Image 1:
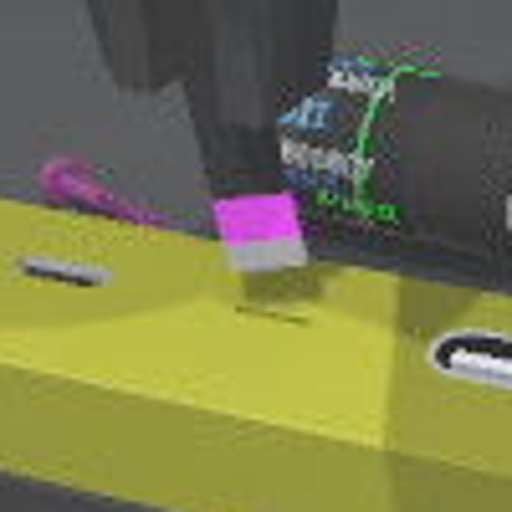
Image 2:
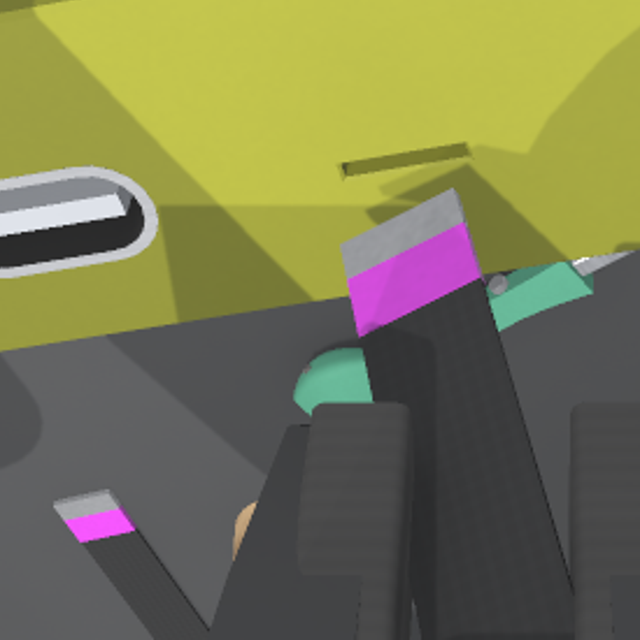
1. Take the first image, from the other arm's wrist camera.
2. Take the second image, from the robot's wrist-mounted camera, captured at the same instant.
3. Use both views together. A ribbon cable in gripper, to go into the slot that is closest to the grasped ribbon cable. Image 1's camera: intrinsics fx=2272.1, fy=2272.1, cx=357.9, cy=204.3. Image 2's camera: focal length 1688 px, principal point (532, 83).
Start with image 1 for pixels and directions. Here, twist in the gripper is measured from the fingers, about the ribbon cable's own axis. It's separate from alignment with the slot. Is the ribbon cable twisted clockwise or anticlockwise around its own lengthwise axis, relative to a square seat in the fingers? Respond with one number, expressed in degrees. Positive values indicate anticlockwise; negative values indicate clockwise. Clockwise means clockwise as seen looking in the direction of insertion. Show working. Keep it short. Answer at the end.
Across its leading end, its midline runs from (232, 271) to (307, 262)
Square in the fingers, that would run from (239, 263) to (300, 270)
So it's rolled about 24° anticlockwise
So: 24
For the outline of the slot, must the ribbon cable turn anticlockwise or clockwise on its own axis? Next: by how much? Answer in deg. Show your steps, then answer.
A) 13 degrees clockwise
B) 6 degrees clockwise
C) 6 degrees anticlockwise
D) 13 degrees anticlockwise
Across its leading end, its midline runs from (232, 271) to (307, 262)
Matched to the slot, that would run from (235, 267) to (304, 266)
So it's rolled about 13° anticlockwise
So: A
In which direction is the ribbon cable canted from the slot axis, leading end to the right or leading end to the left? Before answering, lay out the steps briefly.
Leading end at (269, 267)
30 mm back along its center line: (213, 47)
If it were straight, that would be at (249, 58)
The difference has a component of 35.0 px to the left
At about 8.21 px/mm, that's 35.0 / 8.21 = 4.3 mm
Its back end leans asin(4.3 / 30) = 8° that way, so its leading end points to the right
So: Right
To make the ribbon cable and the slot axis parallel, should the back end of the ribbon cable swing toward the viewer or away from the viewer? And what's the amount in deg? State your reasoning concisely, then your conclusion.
If it were straight, the ribbon cable would be seen about 57° from end-on
It's seen about 68° from end-on
Its back end leans 68 - 57 = 11° away from the viewer, so its leading end points toward the viewer
So: 11 degrees toward
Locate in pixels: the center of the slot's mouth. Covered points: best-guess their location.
(273, 314)
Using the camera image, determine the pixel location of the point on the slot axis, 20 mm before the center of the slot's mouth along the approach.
(260, 181)
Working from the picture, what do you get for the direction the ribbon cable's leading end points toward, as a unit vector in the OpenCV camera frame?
[0.22, 0.91, 0.36]
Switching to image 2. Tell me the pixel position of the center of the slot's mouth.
(404, 162)
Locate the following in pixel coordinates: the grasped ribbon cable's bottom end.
(399, 220)
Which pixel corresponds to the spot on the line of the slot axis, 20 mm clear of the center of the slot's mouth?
(388, 333)
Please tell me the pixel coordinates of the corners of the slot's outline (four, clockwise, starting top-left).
(340, 166), (465, 144), (469, 158), (345, 179)
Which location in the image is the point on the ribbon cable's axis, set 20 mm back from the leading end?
(446, 410)
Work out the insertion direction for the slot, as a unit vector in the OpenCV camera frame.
[0.00, -0.59, 0.81]
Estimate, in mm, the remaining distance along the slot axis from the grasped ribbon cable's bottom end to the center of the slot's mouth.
7.2 mm
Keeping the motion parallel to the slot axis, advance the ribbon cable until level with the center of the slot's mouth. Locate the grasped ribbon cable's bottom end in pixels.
(404, 163)
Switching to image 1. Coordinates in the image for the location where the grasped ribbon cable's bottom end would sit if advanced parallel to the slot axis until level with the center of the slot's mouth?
(274, 313)
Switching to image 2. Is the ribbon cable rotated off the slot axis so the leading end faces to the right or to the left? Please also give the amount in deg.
13 degrees left
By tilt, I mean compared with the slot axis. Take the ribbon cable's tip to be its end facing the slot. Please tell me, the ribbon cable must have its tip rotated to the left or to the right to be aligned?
To the right.
